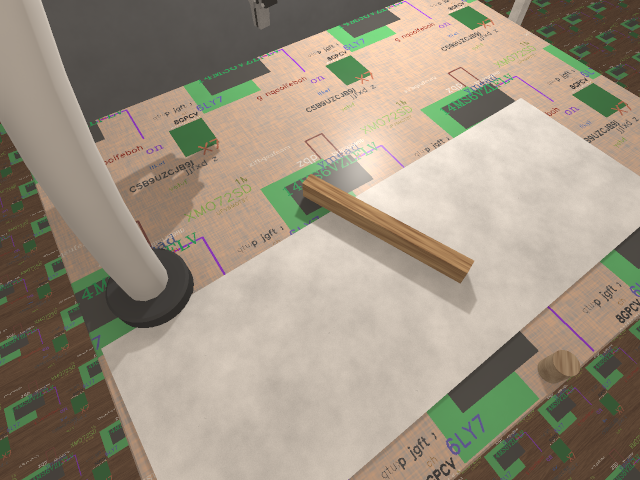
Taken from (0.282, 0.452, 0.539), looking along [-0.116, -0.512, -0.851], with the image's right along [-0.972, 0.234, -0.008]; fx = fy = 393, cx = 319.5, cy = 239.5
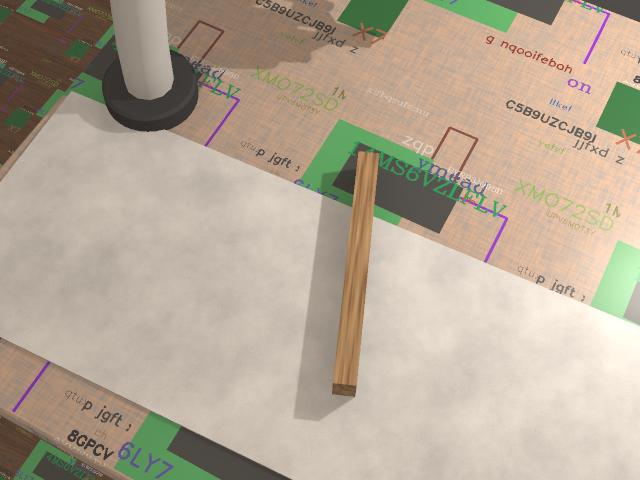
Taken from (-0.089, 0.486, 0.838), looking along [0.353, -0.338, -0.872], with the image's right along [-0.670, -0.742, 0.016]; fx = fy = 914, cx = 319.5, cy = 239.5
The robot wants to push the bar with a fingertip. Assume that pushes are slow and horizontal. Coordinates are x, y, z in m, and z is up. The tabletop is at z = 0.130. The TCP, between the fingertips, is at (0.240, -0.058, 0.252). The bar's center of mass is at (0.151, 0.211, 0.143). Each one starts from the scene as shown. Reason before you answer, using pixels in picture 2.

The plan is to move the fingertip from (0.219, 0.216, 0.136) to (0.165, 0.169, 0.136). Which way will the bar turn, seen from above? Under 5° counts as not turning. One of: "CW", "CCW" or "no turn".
Center of mass: (356, 267)
Path: (300, 224) to (380, 232)
Looking along the push, its line passes 0.041 m left of the center of mass.
Pushing on the left turns it clockwise.
Answer: CW

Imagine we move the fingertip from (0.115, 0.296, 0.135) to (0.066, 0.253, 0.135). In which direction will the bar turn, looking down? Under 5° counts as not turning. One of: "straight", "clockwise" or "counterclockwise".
Center of mass: (356, 267)
Path: (311, 362) to (390, 371)
Looking along the push, its line passes 0.088 m right of the center of mass.
Pushing on the right turns it counterclockwise.
Answer: counterclockwise

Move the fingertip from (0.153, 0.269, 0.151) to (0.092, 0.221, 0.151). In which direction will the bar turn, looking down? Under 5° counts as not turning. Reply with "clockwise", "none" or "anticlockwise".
Center of mass: (356, 267)
Path: (305, 302) to (398, 318)
Looking along the push, its line passes 0.045 m right of the center of mass.
Pushing on the right turns it counterclockwise.
Answer: anticlockwise
